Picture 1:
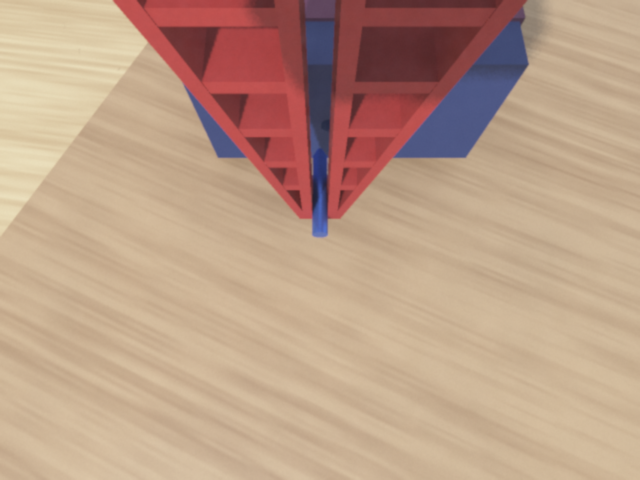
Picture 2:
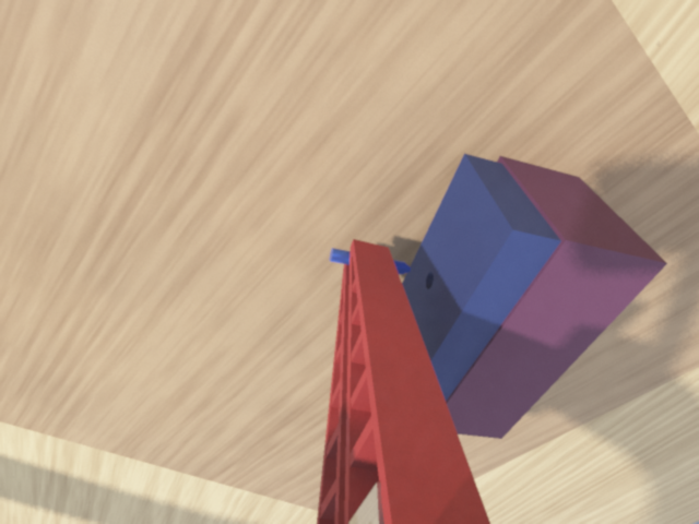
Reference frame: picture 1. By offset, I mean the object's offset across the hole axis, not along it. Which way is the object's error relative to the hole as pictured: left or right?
Left
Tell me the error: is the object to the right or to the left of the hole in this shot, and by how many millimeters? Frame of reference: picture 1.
To the left, 4 millimeters
